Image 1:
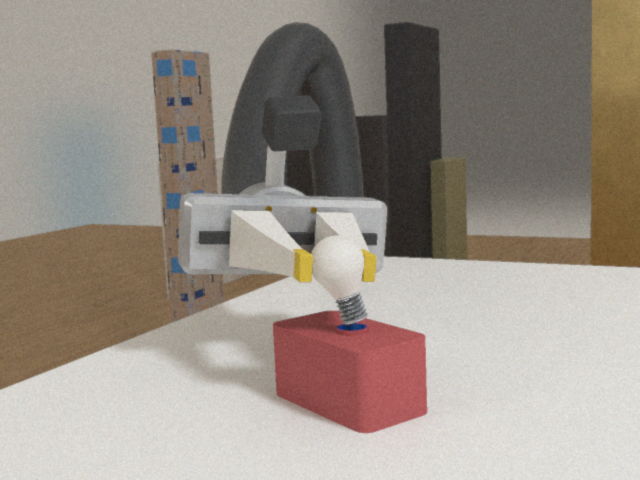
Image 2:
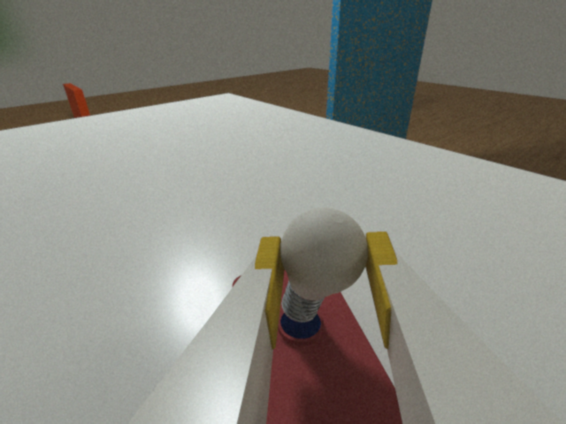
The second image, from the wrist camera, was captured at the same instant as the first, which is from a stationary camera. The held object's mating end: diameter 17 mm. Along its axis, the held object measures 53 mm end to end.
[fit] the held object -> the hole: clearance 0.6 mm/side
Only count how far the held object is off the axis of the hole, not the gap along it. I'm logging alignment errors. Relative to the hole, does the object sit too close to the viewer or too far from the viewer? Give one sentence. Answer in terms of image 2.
It sits too far from the viewer.
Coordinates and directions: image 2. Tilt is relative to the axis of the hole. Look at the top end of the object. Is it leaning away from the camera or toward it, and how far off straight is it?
Toward the camera, 6 degrees
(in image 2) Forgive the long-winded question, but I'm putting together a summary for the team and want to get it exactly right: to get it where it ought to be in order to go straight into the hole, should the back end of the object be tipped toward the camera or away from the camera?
Away
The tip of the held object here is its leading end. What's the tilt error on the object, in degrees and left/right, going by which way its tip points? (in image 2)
14° left
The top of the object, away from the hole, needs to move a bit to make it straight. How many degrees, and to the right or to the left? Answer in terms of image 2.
14° to the left
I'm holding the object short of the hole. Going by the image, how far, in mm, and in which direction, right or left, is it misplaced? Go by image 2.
0.9 mm, left
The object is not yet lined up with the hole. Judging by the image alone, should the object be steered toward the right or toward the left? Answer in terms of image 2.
Toward the right
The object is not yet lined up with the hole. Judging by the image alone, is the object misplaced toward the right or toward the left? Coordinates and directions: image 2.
Toward the left
